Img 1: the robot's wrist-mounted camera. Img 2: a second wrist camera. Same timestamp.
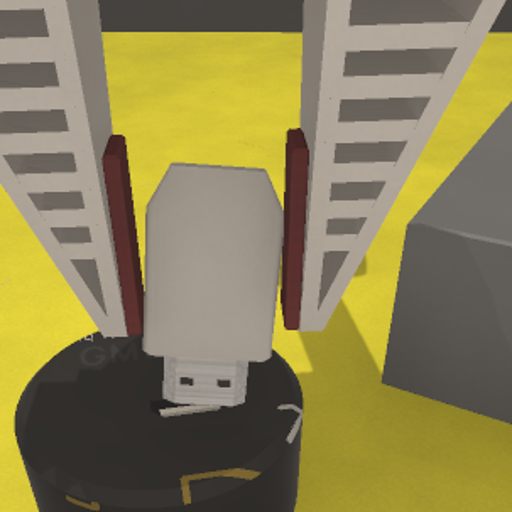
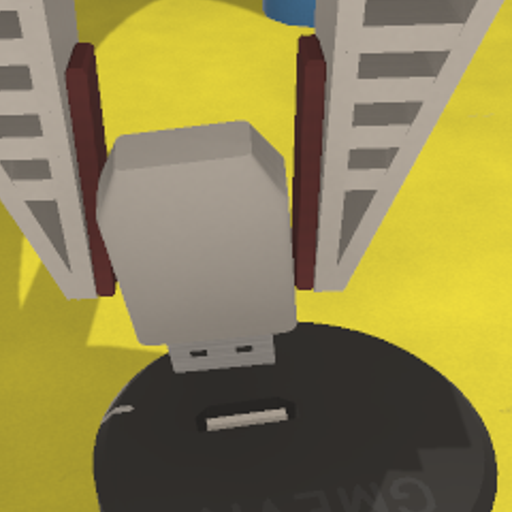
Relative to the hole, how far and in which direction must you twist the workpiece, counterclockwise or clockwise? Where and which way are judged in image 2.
Twist it 9° counterclockwise.
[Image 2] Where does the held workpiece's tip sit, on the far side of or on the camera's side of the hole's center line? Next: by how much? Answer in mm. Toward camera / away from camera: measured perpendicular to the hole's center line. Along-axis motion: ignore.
6 mm to the far side
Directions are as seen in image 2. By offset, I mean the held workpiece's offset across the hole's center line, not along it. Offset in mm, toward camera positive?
-6 mm
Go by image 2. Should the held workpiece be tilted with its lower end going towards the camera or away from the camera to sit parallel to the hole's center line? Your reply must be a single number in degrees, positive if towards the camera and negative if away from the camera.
16
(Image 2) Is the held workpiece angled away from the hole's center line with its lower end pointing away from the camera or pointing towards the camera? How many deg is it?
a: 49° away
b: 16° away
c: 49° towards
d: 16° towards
b
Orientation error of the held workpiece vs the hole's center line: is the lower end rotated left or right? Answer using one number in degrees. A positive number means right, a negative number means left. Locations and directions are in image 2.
5
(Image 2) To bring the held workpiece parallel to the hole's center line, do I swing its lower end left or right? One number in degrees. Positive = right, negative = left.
-5
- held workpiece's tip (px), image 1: [203, 400]
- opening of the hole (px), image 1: [190, 404]
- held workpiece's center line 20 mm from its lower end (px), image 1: [211, 286]
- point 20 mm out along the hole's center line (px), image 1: [182, 312]
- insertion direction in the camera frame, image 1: [0.03, 0.76, 0.65]
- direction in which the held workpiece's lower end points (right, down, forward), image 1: [-0.07, 0.91, 0.42]
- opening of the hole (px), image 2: [246, 412]
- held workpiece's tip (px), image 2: [224, 355]
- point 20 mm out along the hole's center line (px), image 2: [245, 294]
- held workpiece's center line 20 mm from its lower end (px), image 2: [205, 261]
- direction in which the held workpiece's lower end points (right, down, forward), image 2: [0.12, 0.54, 0.83]
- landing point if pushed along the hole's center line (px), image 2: [225, 386]
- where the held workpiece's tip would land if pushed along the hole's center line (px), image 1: [205, 424]
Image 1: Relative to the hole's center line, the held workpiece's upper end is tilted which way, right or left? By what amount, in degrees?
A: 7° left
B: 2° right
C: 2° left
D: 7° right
D
